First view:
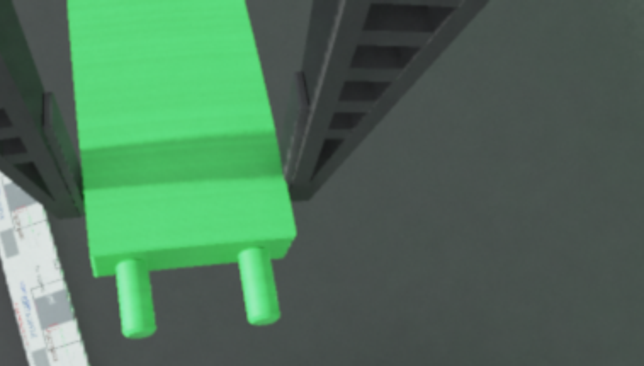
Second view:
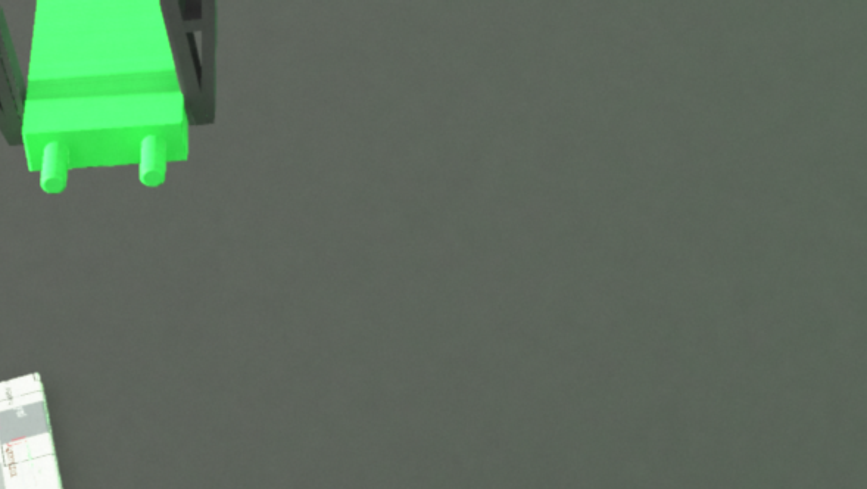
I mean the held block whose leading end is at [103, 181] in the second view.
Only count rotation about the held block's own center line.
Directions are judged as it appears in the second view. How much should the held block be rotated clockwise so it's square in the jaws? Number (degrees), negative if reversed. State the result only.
-5.1
